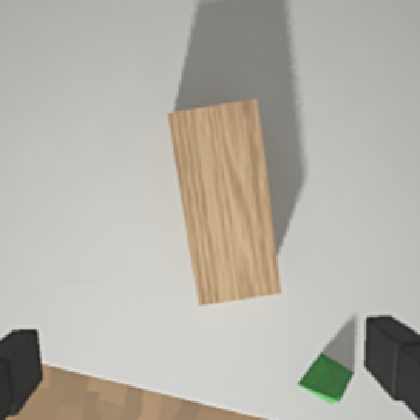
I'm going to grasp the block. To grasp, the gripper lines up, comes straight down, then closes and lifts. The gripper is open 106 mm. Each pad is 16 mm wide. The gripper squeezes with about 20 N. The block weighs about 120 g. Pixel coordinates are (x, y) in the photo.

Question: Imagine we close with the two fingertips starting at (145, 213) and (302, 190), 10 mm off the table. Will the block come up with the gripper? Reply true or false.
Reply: true
